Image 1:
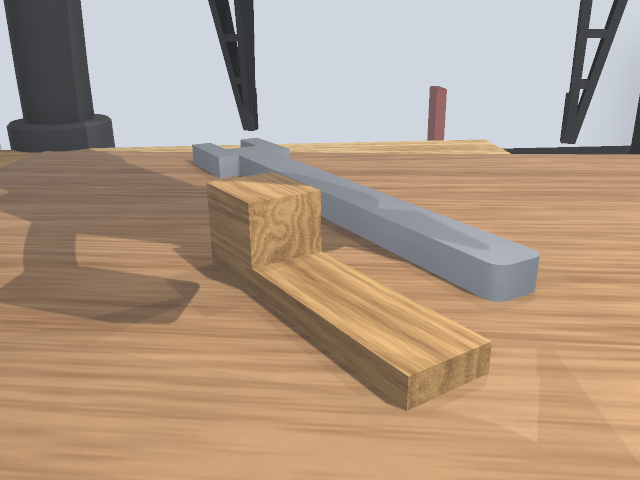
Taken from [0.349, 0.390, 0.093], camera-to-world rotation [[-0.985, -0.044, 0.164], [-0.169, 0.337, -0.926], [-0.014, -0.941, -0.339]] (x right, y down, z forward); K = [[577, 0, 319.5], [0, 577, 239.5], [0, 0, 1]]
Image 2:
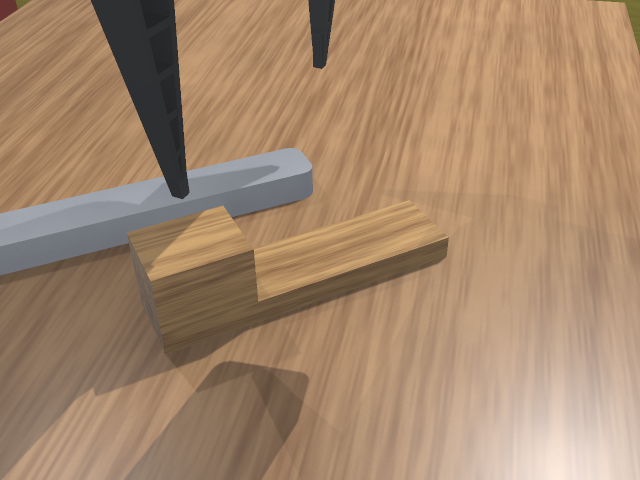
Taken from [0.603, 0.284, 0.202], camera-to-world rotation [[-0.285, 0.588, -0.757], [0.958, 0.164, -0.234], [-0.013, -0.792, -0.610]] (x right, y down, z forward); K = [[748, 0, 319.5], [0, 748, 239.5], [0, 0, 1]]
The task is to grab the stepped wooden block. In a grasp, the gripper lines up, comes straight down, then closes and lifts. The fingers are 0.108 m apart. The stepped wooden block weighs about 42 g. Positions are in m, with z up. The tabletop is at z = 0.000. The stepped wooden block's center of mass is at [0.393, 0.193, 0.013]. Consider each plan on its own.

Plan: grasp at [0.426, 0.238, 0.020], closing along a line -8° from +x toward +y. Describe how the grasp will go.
The fingers miss it, and close on air.

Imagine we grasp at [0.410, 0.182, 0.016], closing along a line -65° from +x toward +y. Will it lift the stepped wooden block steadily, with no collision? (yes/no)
yes

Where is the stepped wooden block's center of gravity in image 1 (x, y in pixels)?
[295, 258]
